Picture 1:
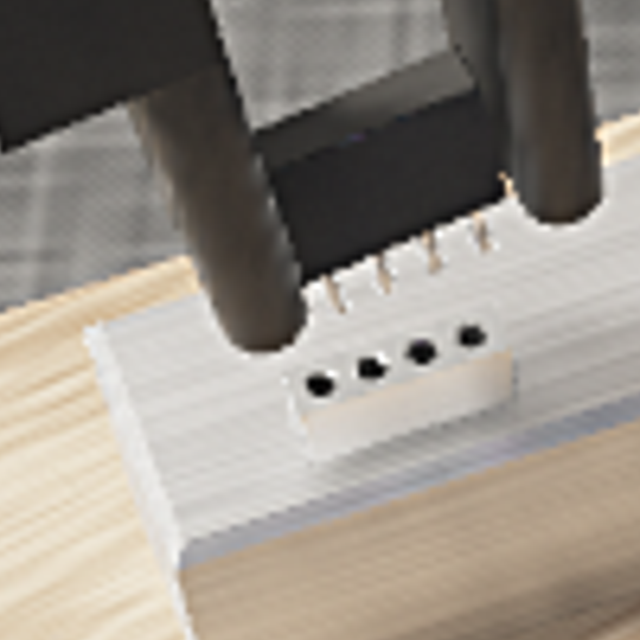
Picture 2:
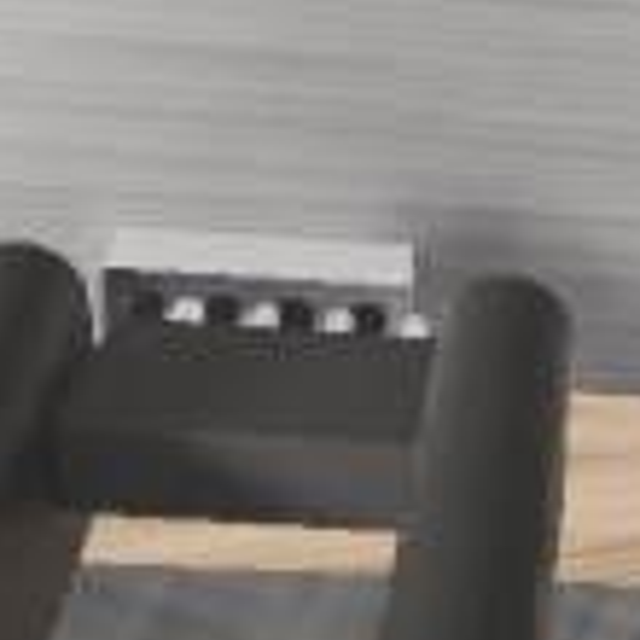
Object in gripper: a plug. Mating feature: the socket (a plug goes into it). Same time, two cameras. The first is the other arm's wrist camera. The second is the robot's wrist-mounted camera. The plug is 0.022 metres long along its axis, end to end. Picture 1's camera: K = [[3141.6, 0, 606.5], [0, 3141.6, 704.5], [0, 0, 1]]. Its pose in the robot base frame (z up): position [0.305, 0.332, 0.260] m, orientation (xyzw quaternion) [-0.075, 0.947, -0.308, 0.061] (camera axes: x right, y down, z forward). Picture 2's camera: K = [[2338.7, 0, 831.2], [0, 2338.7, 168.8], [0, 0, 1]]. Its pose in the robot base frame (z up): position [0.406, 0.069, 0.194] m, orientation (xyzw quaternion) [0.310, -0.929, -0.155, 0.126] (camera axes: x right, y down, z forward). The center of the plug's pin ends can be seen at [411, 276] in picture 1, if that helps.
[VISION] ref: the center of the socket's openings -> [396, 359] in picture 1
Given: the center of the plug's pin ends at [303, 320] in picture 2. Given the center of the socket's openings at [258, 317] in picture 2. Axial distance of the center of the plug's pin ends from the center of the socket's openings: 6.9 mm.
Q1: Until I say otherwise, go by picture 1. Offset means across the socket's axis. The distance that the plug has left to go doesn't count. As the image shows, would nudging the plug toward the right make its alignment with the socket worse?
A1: Yes

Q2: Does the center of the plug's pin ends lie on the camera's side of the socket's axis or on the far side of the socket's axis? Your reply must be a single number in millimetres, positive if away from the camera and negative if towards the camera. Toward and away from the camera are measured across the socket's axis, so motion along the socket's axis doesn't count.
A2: 3.8

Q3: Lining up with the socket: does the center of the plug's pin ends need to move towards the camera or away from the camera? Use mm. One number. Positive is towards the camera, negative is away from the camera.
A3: 3.8

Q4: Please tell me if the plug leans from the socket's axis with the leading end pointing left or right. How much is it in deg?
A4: 6° right

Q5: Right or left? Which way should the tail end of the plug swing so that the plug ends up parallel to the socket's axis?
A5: Right

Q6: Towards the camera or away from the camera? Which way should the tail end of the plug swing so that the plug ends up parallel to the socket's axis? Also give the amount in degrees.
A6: 2° away

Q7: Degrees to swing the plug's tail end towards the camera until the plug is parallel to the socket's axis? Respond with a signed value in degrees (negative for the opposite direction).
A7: -2

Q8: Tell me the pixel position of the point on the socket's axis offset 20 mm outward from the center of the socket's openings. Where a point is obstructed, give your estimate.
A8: [369, 209]

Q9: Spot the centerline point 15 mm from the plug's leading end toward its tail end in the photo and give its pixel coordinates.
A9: [375, 167]

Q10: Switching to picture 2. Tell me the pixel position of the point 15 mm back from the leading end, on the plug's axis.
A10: [260, 423]

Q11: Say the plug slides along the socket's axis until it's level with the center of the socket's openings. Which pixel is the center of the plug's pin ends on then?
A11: [309, 279]

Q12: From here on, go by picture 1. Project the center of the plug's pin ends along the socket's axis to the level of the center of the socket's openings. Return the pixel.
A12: [419, 326]

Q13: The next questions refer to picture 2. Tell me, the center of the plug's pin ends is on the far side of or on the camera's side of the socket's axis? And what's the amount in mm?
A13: 3.6 mm to the camera's side

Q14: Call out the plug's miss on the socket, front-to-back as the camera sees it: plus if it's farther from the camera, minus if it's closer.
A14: -3.6 mm
